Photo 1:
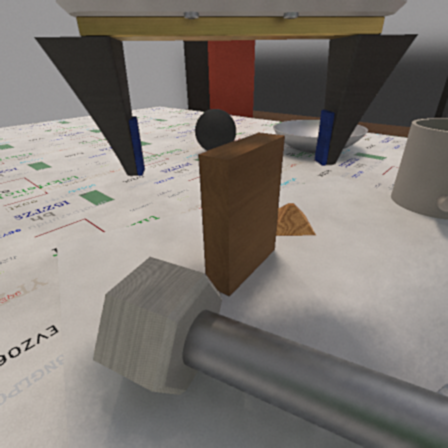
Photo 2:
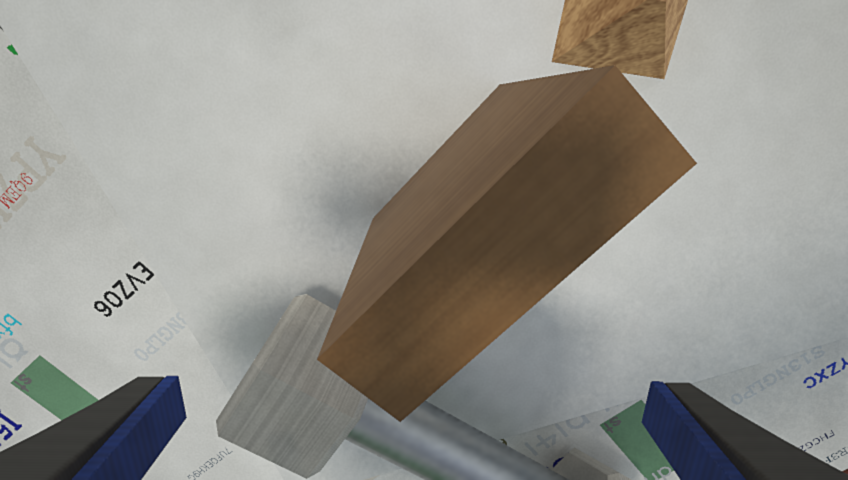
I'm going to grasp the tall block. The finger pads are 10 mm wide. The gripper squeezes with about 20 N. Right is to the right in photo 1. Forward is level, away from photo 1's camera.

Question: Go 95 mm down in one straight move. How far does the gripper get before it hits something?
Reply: About 51 mm
